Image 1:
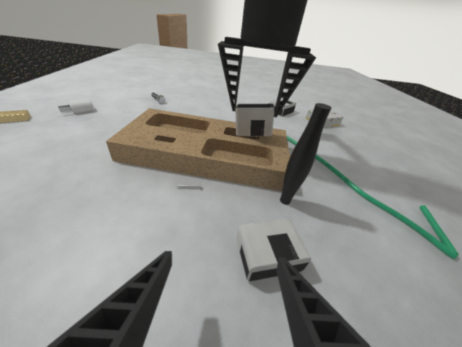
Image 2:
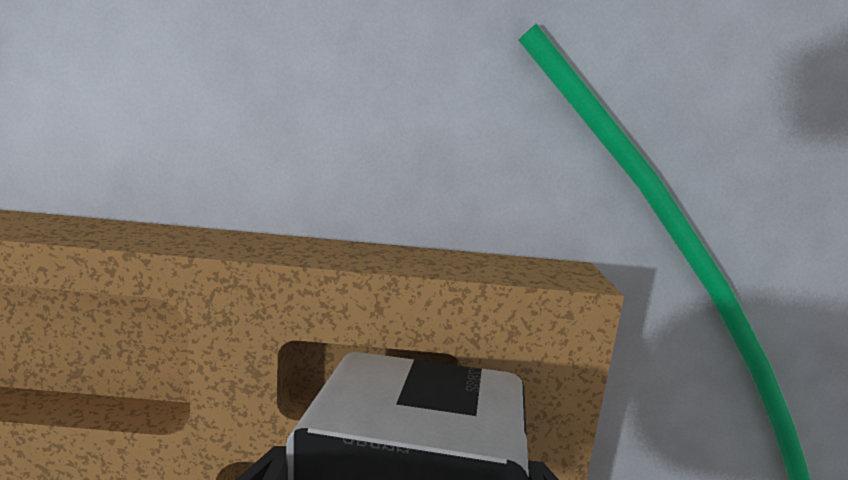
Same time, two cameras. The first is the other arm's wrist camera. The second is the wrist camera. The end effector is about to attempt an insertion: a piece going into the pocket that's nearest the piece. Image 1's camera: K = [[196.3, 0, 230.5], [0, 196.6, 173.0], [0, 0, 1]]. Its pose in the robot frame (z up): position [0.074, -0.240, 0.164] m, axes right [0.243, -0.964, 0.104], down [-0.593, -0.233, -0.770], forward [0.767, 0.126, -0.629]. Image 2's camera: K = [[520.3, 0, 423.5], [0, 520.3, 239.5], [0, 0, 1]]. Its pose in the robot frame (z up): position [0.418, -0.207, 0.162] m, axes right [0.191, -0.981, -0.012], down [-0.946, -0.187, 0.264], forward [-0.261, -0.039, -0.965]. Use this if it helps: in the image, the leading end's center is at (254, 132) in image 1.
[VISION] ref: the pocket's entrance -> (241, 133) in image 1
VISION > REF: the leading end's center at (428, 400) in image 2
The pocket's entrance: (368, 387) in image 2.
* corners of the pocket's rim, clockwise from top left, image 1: (225, 126), (259, 132), (259, 140), (222, 134)
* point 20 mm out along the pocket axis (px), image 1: (243, 120)
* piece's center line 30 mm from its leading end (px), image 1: (254, 112)
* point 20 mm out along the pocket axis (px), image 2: (359, 430)
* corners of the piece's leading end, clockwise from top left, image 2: (343, 351), (523, 375), (514, 451), (341, 424)
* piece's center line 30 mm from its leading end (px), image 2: (408, 471)
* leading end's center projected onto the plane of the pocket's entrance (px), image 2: (428, 392)
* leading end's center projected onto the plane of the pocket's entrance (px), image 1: (253, 135)
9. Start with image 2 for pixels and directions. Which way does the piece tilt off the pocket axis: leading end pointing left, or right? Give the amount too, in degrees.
right, 9°
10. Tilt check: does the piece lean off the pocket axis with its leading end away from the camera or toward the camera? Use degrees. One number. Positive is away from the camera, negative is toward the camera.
1
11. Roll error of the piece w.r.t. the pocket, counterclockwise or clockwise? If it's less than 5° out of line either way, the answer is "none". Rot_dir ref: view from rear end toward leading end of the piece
none
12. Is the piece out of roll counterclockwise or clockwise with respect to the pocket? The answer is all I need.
counterclockwise
